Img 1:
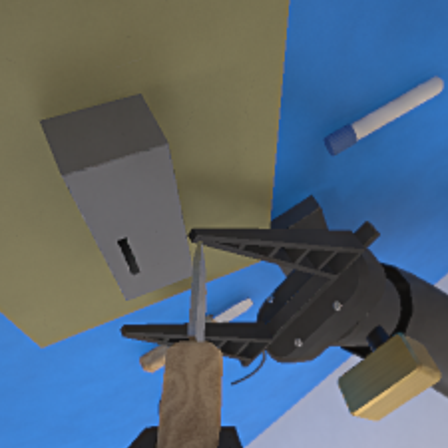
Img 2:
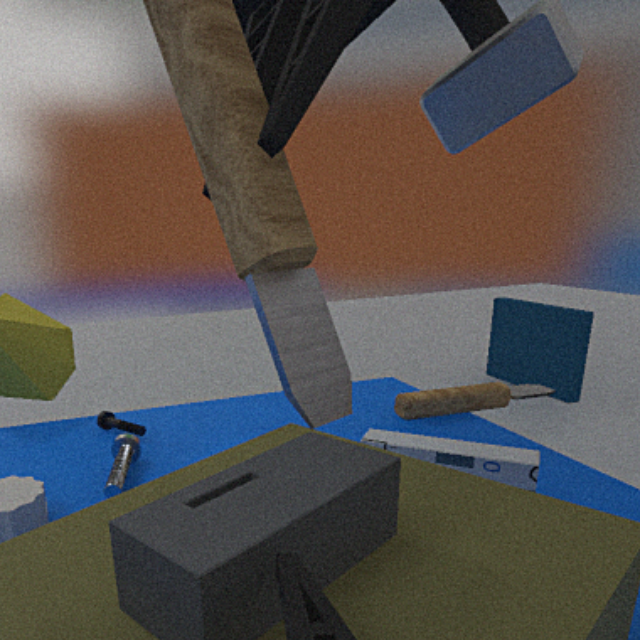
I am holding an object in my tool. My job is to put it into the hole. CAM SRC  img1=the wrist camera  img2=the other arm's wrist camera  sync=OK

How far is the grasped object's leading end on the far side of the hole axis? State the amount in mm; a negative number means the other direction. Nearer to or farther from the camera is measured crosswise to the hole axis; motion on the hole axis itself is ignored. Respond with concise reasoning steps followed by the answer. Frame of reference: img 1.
Img 1: tip at [202, 253], hole at [129, 257]
Img 2: tip at [332, 421], hole at [223, 488]
Let g be the gap along the axis, d the offset away from img 1's camera, and s the offset to the right in img 1
s ≈ 21.5 mm
In img 1 it looks 6.4 mm out along the axis: 0.8 g + 0.59 d - 0.05 s = 6.4
In img 2 it looks 12.5 mm out along the axis: 0.89 g - 0.33 d - 0.3 s = 12.5
Solving: g = 17.3 mm, d = -10.8 mm
Answer: -10.8

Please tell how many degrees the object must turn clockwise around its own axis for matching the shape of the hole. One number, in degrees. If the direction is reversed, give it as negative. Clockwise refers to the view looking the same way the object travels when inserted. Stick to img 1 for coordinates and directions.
0

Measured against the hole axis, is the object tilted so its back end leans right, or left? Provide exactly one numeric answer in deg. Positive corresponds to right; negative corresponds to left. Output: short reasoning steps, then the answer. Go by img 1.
Tip at [202, 253]
50 mm back along its center line: [191, 412]
If it were straight, that would be at [276, 394]
The difference has a component of 83.8 px left
At about 3.86 px/mm, that's 83.8 / 3.86 = 21.7 mm
Its back end leans asin(21.7 / 50) = 26° that way, so its tip points right
Answer: -26

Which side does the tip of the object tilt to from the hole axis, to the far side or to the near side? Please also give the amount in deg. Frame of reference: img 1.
far side, 4 degrees

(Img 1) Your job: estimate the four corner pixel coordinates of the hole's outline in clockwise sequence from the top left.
[117, 241], [126, 237], [140, 272], [132, 275]

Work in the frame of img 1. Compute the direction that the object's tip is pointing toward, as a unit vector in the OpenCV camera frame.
[-0.02, -0.89, 0.46]

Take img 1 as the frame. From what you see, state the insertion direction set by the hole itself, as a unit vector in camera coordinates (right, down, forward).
[-0.45, -0.81, 0.37]

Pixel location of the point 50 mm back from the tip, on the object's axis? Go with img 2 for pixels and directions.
[253, 194]

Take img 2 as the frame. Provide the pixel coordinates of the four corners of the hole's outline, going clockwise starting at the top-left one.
[184, 503], [250, 471], [260, 475], [193, 507]

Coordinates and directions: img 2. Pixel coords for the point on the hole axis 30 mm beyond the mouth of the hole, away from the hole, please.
[217, 359]

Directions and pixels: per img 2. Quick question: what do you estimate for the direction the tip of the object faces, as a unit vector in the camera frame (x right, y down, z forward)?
[0.32, 0.95, -0.02]

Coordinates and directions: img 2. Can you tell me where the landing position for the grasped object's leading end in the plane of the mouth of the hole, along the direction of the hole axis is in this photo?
[331, 496]

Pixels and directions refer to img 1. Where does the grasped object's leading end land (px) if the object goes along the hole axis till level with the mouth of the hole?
[181, 213]

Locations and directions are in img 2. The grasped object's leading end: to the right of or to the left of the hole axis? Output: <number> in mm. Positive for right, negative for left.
23.6

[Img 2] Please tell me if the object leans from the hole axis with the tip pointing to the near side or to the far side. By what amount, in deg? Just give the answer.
near side, 19 degrees
